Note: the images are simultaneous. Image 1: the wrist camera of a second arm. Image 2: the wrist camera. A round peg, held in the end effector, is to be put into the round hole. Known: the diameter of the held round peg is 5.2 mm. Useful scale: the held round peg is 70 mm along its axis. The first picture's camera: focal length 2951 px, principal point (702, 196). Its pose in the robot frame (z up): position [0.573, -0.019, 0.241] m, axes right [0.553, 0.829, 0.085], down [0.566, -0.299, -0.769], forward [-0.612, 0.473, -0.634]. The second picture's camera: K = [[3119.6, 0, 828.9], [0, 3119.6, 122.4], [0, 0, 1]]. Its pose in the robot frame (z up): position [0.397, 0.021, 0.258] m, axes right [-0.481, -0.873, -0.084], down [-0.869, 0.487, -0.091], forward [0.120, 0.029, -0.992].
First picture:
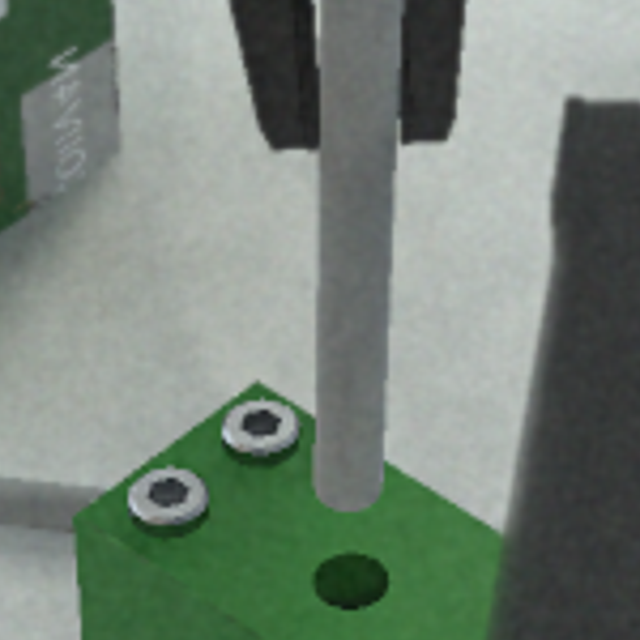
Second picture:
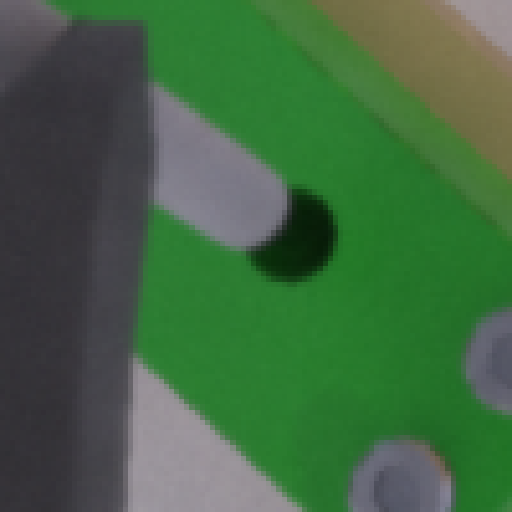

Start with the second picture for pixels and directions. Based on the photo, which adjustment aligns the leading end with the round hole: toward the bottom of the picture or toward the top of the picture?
down

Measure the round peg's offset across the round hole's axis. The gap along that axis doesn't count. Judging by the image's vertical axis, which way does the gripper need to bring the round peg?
Down

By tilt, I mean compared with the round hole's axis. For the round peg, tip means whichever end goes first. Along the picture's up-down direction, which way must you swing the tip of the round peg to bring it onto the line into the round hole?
Upward

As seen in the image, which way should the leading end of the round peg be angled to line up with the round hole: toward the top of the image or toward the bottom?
top
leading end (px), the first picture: (348, 484)
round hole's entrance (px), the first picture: (351, 581)
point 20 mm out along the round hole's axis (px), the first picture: (353, 399)
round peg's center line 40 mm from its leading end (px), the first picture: (358, 118)
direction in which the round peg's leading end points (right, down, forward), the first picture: [-0.10, 0.68, 0.72]
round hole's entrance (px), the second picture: (289, 234)
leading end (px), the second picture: (242, 203)
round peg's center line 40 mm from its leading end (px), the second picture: (6, 43)
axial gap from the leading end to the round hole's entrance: 12.1 mm
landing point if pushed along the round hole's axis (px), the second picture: (294, 216)
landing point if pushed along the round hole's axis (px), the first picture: (347, 591)
